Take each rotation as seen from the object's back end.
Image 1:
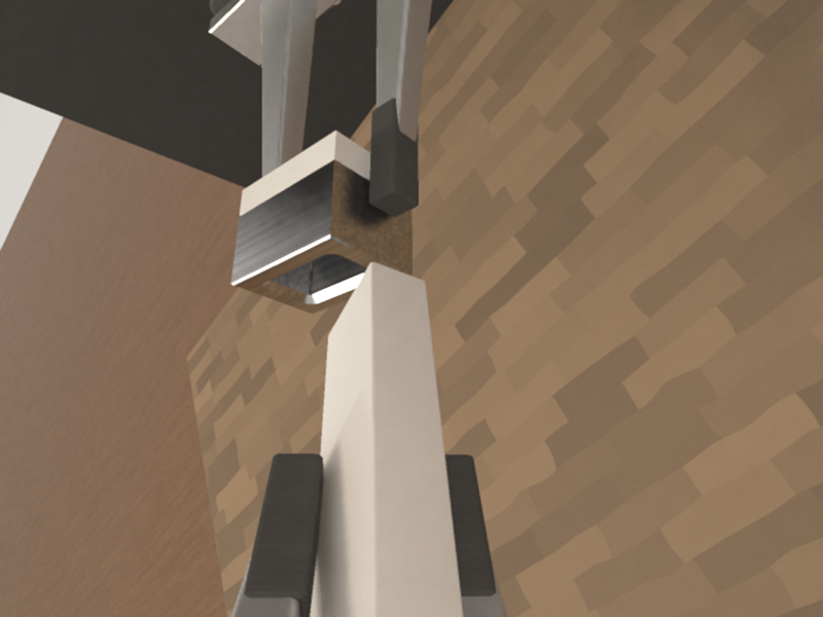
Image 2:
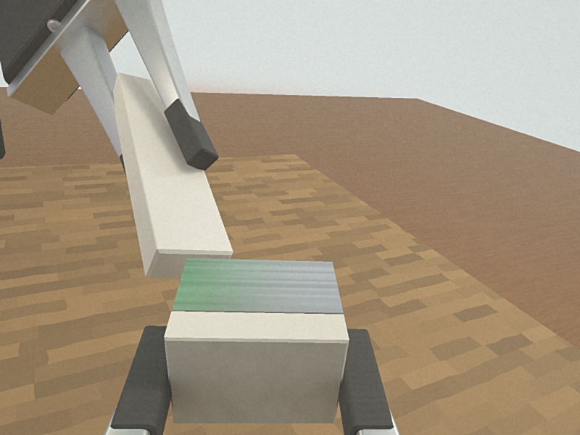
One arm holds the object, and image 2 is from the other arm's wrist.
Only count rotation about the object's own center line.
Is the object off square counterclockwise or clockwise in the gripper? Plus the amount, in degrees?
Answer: Clockwise, 24.3 degrees
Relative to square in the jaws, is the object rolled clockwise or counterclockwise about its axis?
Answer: Clockwise
